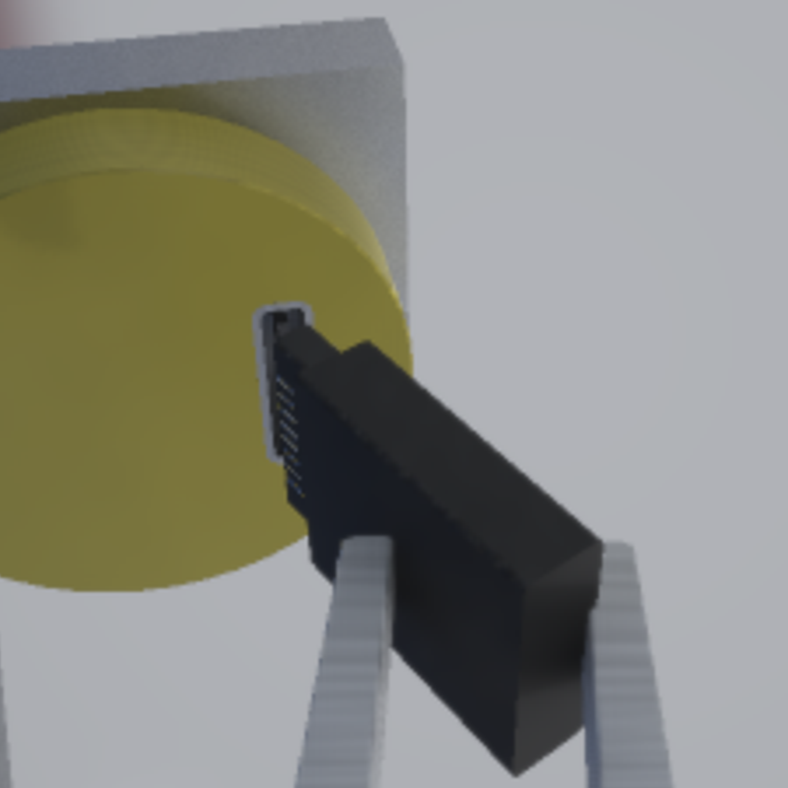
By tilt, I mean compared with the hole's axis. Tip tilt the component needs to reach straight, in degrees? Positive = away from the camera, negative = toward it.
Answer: +3°
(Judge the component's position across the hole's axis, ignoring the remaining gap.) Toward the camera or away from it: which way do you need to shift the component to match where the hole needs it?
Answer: Away
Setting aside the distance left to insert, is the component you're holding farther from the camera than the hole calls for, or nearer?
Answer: Nearer
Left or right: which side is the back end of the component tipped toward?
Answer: Right
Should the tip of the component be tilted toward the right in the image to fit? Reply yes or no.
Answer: yes
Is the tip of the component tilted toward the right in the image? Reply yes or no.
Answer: no
